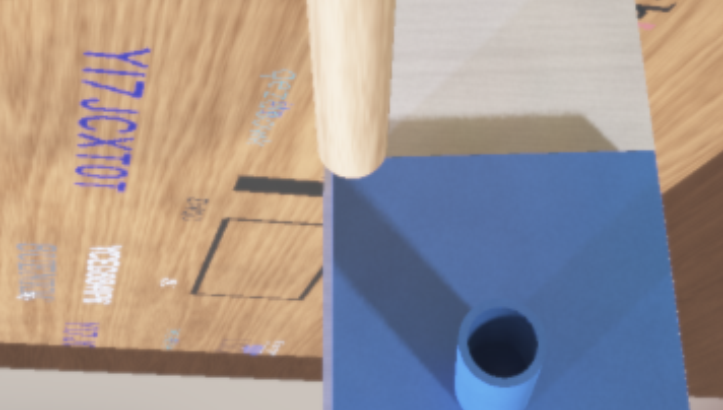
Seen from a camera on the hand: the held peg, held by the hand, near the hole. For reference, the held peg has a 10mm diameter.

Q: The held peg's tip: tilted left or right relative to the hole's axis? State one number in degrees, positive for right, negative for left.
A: -3.3

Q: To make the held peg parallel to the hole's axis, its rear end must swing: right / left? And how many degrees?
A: 3.3° left

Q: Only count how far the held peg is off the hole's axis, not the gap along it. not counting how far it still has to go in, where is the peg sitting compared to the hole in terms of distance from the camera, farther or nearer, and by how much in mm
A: farther, 23.1 mm

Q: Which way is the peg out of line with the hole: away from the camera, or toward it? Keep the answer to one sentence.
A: It is out of line away from the camera.

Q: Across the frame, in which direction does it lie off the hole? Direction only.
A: left

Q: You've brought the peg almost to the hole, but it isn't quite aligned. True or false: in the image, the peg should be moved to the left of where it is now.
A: False

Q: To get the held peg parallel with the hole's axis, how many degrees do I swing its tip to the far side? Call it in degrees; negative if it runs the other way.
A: 1.3

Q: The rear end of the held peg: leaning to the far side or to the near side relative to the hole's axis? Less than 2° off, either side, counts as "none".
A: none
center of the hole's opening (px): (502,342)
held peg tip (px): (352,144)
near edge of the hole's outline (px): (504,378)
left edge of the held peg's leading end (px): (317,144)
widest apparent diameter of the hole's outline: 73 px
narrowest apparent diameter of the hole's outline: 69 px
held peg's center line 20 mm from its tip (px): (352,85)
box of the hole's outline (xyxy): [467, 307, 537, 377]
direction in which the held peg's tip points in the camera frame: [0.02, 0.50, 0.87]
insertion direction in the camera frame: [0.08, 0.47, 0.88]
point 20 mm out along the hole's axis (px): (509,309)

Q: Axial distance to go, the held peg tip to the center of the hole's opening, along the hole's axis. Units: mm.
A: Unclear from nearly end-on: about 12 to 32 mm. A side view would settle it.
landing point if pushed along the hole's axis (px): (360,192)
